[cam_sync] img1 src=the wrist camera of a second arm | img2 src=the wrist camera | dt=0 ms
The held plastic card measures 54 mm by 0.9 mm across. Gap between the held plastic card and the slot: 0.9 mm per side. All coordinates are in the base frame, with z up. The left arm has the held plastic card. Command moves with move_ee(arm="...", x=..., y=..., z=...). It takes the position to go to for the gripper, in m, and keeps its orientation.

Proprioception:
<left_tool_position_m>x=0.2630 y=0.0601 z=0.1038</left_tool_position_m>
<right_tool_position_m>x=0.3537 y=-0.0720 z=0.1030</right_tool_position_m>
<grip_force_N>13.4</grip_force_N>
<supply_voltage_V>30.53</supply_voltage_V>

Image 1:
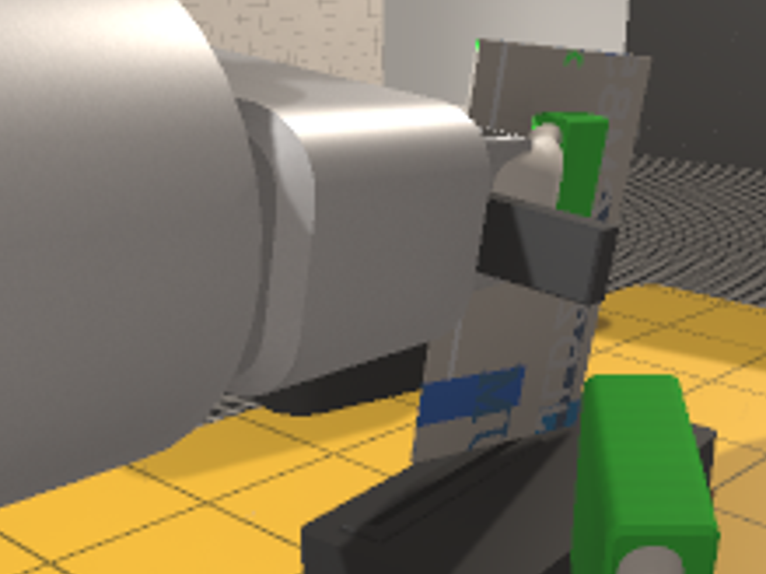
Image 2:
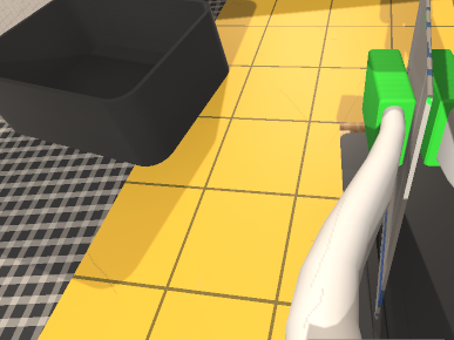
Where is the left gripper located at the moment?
x=0.2630 y=0.0601 z=0.1038
